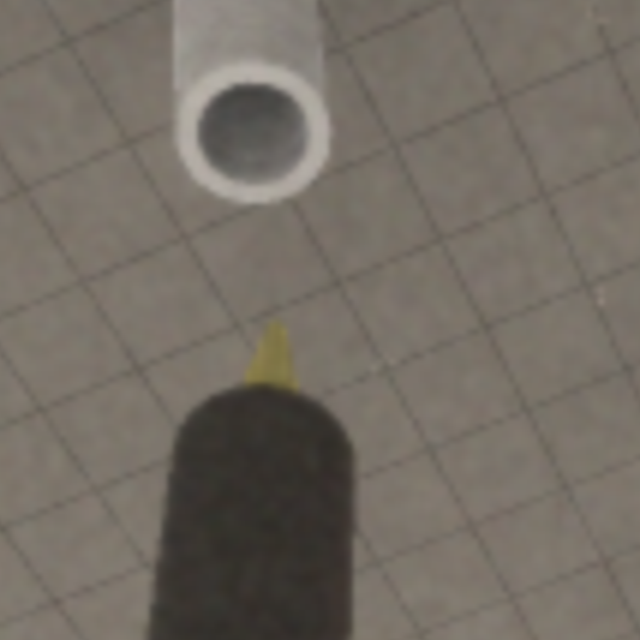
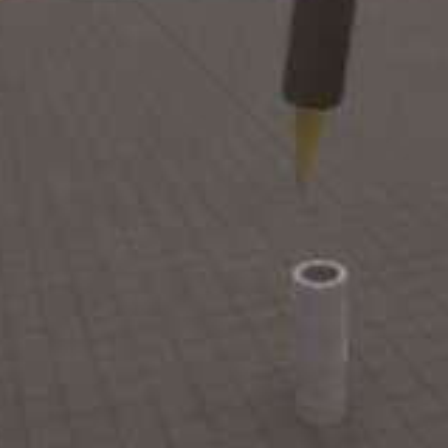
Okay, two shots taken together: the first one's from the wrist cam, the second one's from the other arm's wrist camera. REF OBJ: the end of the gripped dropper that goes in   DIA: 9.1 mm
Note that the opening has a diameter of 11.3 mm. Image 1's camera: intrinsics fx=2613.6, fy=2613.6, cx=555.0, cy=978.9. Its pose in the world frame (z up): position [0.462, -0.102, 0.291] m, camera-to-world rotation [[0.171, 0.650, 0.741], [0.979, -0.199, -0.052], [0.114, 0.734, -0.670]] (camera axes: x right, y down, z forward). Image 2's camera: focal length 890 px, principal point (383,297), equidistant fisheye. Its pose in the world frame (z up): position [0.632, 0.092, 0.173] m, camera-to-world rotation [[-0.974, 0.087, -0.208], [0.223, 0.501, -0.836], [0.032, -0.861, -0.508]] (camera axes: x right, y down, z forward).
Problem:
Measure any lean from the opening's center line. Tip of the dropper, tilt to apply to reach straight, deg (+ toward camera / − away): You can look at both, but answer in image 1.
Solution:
6.8°

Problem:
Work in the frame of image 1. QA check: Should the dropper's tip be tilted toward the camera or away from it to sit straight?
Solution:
The tip should be tilted 6.8° toward the camera.

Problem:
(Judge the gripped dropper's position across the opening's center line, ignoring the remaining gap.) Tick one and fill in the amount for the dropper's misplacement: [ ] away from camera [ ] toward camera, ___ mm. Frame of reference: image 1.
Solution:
Away from camera, 5.3 mm

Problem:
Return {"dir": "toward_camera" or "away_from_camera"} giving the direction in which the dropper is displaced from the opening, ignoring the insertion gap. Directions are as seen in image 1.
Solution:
{"dir": "away_from_camera"}

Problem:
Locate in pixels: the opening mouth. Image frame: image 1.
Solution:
(253,134)

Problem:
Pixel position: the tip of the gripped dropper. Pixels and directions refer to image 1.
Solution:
(275,329)

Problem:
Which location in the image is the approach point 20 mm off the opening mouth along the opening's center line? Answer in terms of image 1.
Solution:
(261,243)

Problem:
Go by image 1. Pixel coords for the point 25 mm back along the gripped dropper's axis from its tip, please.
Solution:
(264,461)

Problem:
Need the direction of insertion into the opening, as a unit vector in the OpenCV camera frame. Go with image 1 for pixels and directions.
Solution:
[-0.11, -0.73, 0.67]

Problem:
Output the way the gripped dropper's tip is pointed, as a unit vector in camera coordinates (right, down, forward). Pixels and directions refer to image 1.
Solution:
[-0.04, -0.65, 0.76]

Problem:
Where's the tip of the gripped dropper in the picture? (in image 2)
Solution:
(300,189)

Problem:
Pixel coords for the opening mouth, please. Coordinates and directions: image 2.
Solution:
(319,273)

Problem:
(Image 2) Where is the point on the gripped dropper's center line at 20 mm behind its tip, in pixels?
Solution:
(308,119)

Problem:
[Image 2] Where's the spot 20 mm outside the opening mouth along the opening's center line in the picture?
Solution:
(319,210)

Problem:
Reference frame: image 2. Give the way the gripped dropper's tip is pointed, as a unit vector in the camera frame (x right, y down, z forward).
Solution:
[-0.15, 0.89, 0.43]

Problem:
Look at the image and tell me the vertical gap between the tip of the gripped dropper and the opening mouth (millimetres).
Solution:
26.5 mm

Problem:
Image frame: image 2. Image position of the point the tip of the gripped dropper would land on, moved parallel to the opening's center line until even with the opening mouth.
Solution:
(301,274)

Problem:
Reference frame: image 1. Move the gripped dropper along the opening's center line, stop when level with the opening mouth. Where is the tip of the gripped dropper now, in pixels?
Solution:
(264,181)
